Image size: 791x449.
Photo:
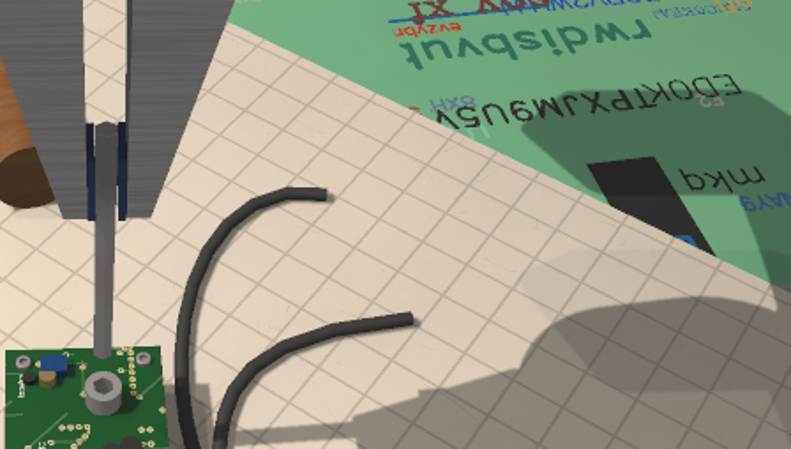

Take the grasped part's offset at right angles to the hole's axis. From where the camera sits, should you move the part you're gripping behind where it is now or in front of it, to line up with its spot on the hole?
Behind

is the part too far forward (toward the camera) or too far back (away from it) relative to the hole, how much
too far forward, 2.4 mm
